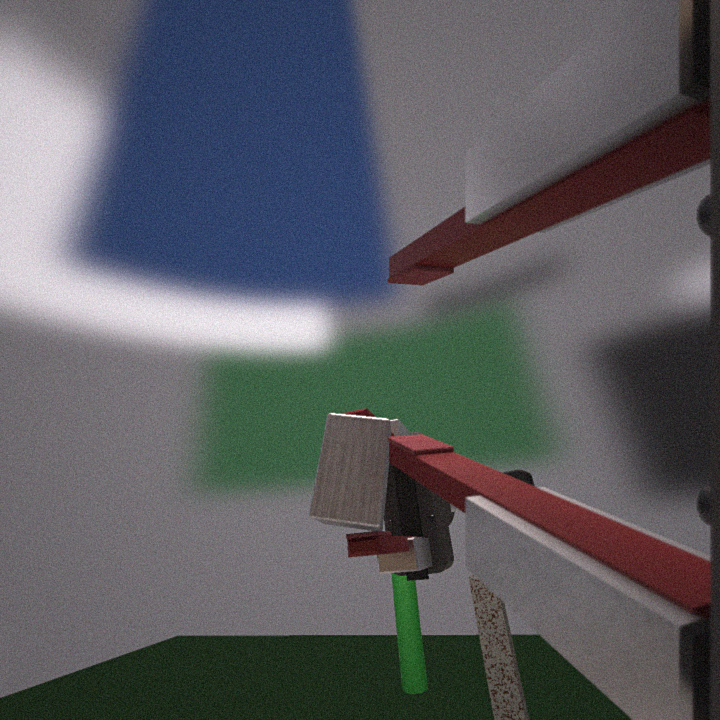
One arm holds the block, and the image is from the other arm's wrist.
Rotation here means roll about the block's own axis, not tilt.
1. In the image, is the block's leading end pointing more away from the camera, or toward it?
toward
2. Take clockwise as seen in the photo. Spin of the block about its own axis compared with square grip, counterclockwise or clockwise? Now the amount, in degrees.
12° clockwise
